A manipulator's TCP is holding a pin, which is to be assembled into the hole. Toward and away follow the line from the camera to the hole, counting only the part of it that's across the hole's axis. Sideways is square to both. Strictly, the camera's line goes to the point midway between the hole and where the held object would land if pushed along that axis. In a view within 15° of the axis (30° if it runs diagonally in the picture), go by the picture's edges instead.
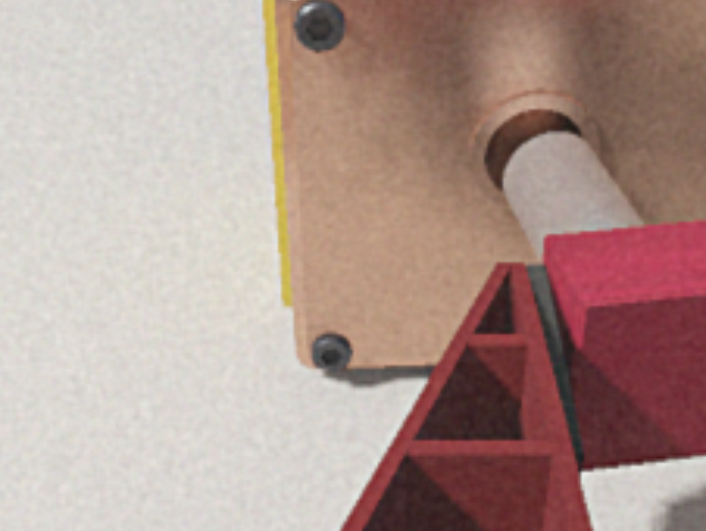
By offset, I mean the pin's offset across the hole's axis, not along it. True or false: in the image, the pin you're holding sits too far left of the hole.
False
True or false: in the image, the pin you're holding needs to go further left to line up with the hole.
True
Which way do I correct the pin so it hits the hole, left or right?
left
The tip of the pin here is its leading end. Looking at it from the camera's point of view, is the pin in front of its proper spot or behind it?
behind
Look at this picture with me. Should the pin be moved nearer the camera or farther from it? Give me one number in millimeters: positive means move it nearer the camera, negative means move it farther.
+2.0 mm
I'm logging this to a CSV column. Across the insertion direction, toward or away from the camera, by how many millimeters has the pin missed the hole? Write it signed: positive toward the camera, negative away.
-2.0
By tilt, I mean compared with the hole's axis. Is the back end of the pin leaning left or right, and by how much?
Right, 6°
